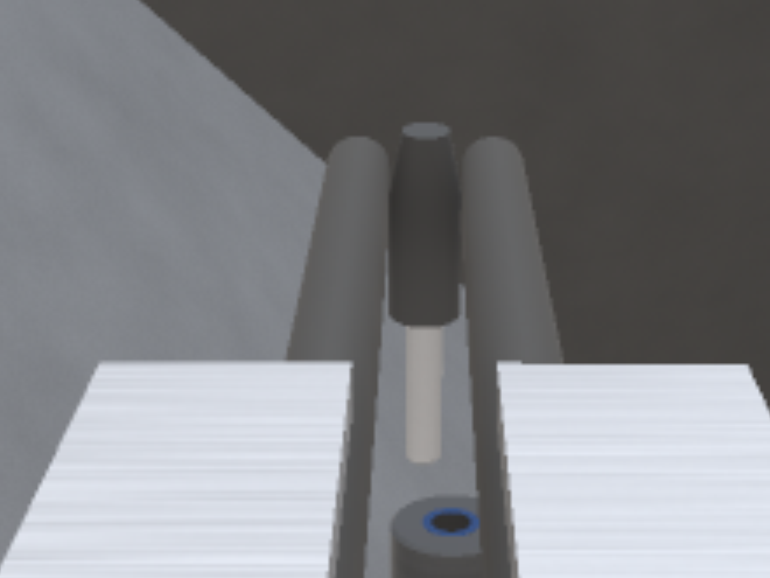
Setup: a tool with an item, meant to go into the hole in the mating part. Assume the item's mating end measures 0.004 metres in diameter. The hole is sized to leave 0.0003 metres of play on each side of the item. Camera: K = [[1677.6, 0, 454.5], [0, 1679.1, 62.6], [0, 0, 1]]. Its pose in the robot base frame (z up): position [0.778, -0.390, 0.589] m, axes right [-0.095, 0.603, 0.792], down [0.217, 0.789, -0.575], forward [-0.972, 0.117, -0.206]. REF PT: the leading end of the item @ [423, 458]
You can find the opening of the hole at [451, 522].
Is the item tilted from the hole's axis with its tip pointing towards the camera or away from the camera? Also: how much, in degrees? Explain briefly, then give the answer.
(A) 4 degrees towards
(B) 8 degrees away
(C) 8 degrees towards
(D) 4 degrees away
If it were straight, the item would be seen about 64° from end-on
It's seen about 60° from end-on
Its rear end leans 64 - 60 = 4° towards the camera, so its tip points away from the camera
Answer: D

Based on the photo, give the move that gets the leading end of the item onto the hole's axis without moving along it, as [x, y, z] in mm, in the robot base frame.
[-0.5, 2.0, 2.5]

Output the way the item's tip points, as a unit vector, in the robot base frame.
[-0.08, 0.78, -0.62]

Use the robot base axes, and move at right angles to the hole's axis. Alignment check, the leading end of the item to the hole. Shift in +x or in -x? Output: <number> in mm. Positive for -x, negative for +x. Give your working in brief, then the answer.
Move right ≈ 3.2 mm, along [-0.10, 0.61, 0.79]
Move away from the camera ≈ 0.1 mm, along [-0.99, -0.06, -0.08]
x: 3.2 × -0.1 + 0.1 × -0.99 = -0.4 mm
Answer: 0.4

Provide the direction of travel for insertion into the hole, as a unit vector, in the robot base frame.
[0.00, 0.79, -0.61]
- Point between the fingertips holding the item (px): [425, 191]
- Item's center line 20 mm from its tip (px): [424, 295]
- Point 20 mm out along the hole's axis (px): [452, 357]
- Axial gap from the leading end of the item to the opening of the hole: 7.9 mm
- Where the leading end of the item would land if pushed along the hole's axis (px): [422, 522]
